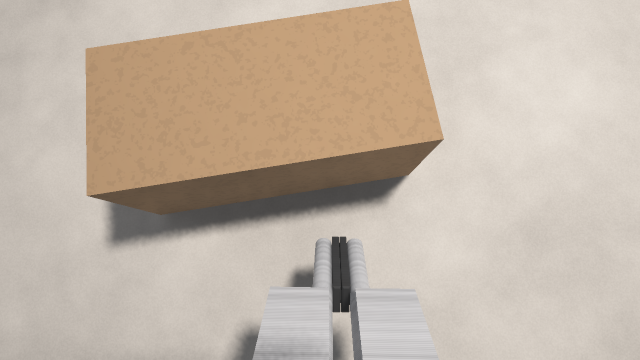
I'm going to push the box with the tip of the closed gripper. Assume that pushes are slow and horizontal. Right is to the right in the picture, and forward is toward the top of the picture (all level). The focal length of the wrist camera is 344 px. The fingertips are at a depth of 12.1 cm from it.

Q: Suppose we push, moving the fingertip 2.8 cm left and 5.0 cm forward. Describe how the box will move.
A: It slides along with almost no turn.

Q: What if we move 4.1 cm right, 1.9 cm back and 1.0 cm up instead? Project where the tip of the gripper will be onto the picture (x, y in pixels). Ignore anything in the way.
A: (473, 307)

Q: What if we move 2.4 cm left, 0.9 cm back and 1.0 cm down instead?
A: (273, 273)
